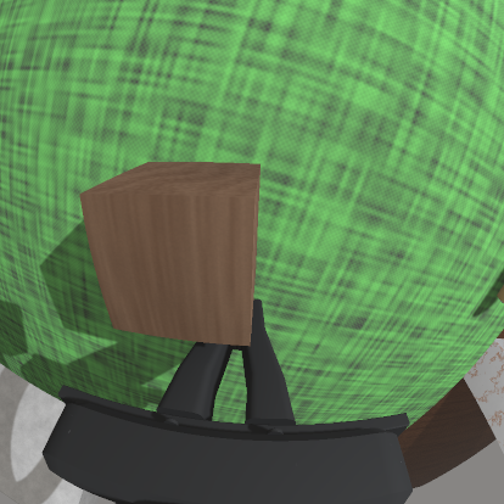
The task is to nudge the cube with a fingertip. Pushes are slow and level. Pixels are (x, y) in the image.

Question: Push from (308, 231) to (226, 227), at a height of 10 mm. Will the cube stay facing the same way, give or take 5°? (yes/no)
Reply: yes
